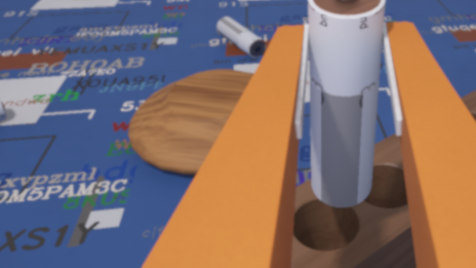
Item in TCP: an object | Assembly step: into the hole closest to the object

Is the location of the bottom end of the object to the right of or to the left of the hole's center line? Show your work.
Lower end at (341, 182), hole at (325, 221)
Gap along the axis ≈ 14.0 mm
Pushed straight in, it lands at (340, 218)
Its miss has a component of 15.2 px right
Scale that way ≈ 3.21 px/mm
Offset = 15.2 / 3.21 = 4.7 mm
Answer: Right
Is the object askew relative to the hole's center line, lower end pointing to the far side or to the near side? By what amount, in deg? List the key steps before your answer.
If it were straight, the object would be seen about 49° from end-on
It's seen about 40° from end-on
Its top leans 49 - 40 = 9° to the near side, so its lower end points to the far side
Answer: 9° to the far side
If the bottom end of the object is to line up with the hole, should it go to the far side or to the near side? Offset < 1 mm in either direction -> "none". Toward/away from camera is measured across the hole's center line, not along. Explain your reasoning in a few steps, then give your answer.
Lower end at (341, 182), hole at (325, 221)
Gap along the axis ≈ 14.0 mm
Pushed straight in, it lands at (340, 218)
Its miss has a component of 3.4 px to the far side
Scale that way ≈ 2.48 px/mm
Offset = 3.4 / 2.48 = 1.4 mm
Answer: Near side
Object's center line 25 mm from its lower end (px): (343, 121)
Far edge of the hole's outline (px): (326, 196)
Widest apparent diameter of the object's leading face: 60 px
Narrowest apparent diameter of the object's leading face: 49 px
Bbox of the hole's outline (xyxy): [291, 196, 359, 249]
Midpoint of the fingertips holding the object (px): (345, 29)
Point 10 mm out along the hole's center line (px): (325, 195)
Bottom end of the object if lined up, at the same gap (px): (325, 185)
